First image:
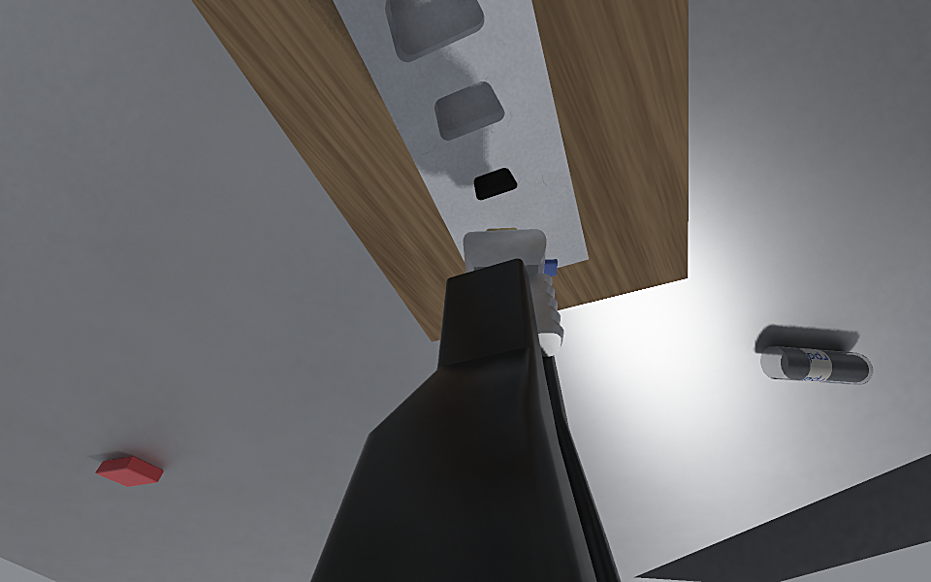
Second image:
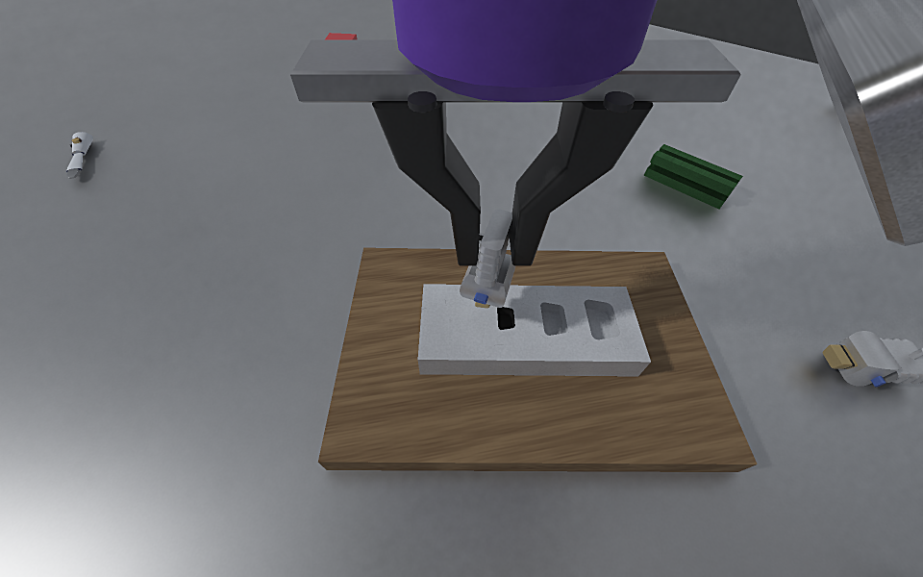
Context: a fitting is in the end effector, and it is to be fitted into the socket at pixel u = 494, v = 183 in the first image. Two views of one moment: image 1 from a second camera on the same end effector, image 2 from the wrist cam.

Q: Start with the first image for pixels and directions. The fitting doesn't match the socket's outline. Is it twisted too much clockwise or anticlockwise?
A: clockwise
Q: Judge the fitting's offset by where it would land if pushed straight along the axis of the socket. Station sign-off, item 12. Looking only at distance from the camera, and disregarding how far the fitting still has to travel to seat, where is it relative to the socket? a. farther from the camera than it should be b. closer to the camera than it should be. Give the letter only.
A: a
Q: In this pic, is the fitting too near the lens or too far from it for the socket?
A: Too far
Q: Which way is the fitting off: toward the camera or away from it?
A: Away from the camera, 8.8 mm.
